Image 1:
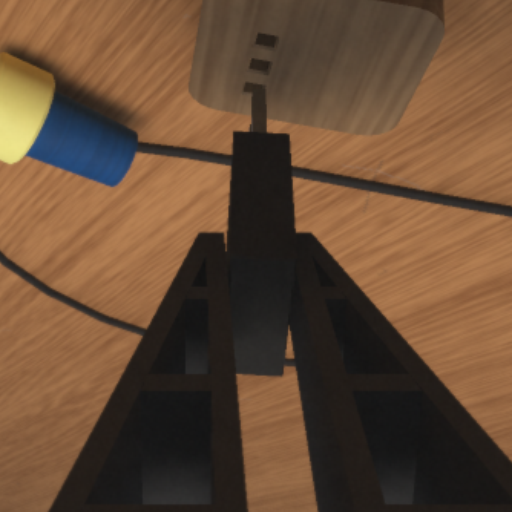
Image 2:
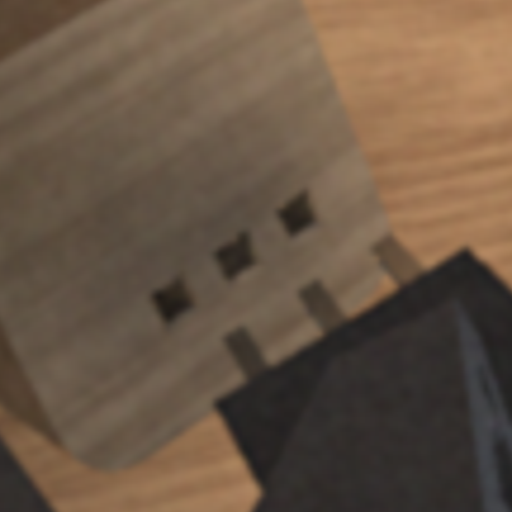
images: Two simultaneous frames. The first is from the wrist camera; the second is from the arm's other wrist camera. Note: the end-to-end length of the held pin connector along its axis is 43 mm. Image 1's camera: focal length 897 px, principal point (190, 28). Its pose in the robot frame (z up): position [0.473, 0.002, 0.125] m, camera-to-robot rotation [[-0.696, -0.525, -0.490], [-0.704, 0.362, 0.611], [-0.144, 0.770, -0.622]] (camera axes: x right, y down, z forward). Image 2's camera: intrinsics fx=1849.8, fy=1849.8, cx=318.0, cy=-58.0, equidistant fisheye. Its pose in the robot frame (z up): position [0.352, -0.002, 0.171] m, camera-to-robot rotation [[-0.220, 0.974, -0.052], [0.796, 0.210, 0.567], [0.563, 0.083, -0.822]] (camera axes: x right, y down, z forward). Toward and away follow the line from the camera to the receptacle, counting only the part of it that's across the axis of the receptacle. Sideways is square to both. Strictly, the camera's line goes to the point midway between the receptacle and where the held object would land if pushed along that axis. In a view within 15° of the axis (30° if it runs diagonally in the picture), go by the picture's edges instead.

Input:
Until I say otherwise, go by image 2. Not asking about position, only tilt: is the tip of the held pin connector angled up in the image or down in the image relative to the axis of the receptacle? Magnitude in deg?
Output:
up, 13 deg

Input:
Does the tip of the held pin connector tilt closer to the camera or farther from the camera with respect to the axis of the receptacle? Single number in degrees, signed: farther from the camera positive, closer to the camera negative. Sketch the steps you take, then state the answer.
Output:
Tip at (312, 295)
10 mm back along its center line: (343, 336)
If it were straight, that would be at (376, 321)
The difference has a component of 21.2 px closer to the camera
At about 8.85 px/mm, that's 21.2 / 8.85 = 2.4 mm
Its rear end leans asin(2.4 / 10) = 14° that way, so its tip points farther from the camera
Answer: 14

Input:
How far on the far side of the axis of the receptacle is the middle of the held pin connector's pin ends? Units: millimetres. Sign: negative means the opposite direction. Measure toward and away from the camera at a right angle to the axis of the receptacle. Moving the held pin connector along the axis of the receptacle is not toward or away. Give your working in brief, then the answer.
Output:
Image 2: tip at (312, 295), receptacle at (238, 259)
Image 1: tip at (255, 129), receptacle at (259, 66)
Let g be the gap along the axis, d the offset away from image 2's camera, and s the offset downward in image 2
s ≈ 0.4 mm
In image 2 it looks 7.6 mm out along the axis: 0.57 g + 0.82 d = 7.6
In image 1 it looks 0.8 mm across the axis (right is positive): -0.84 d - 0.54 s = 0.8
Solving: g = 15.1 mm, d = -1.2 mm
Answer: -1.2

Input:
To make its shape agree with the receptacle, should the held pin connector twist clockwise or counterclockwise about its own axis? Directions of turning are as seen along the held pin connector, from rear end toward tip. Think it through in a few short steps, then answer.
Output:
Across its tip, its midline runs from (227, 347) to (397, 242)
Matched to the receptacle, that would run from (222, 338) to (401, 251)
So it's rolled about 6° counterclockwise
Answer: clockwise
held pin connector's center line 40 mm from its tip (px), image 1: (257, 303)
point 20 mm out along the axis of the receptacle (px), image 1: (248, 155)
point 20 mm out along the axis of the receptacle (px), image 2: (355, 308)
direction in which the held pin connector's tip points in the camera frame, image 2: [-0.27, -0.18, 0.95]
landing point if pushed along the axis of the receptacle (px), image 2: (227, 258)
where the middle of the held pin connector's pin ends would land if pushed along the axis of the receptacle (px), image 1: (263, 64)

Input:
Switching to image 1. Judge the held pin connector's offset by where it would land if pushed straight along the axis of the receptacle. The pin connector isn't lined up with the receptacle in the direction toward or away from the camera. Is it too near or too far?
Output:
Too near

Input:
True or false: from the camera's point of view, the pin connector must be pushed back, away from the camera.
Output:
True
